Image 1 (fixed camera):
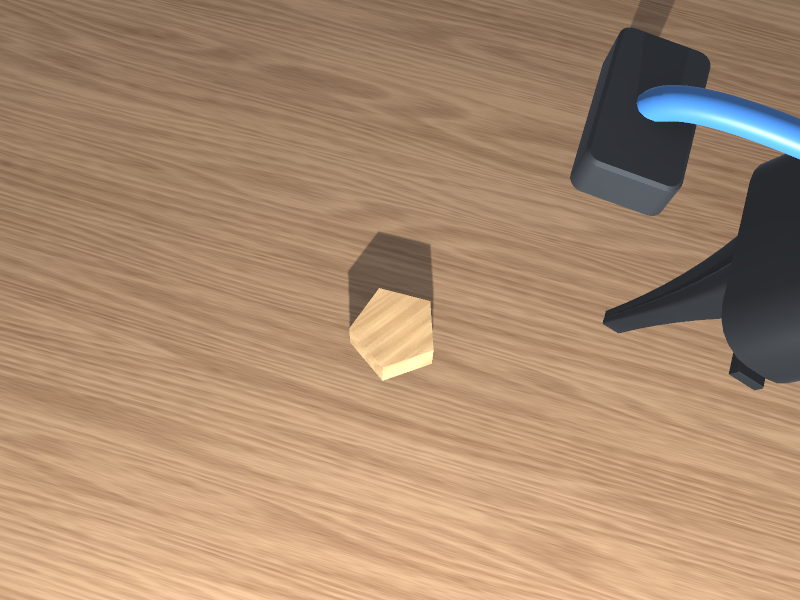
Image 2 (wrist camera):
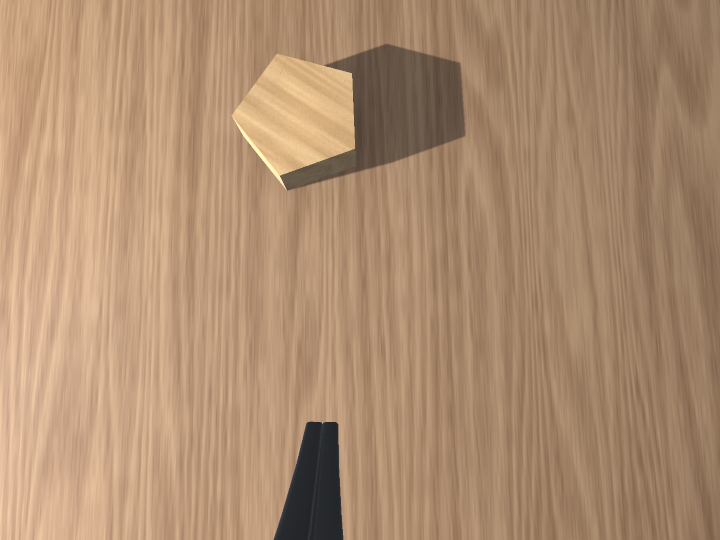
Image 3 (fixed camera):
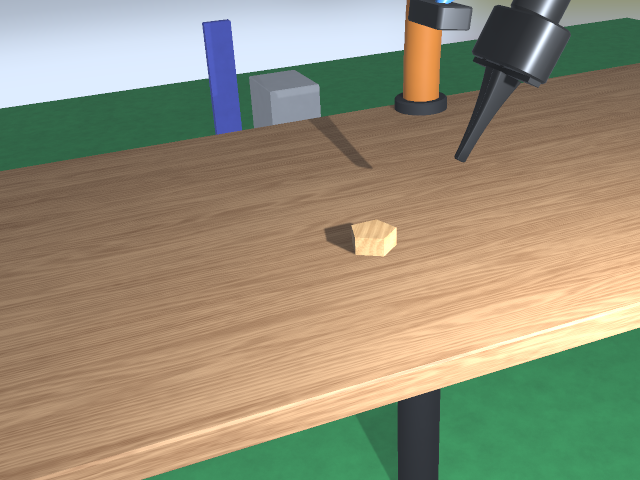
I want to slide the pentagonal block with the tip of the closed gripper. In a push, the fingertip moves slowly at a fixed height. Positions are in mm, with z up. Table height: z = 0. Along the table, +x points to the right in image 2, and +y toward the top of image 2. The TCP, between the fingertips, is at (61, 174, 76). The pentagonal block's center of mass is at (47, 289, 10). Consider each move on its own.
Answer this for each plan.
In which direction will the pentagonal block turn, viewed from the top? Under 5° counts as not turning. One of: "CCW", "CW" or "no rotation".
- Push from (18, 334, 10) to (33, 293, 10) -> CCW
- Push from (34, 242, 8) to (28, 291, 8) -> CW
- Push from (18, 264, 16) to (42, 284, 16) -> no rotation
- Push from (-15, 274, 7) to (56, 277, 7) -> CCW
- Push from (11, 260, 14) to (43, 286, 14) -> no rotation
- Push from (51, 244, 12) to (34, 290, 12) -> CW
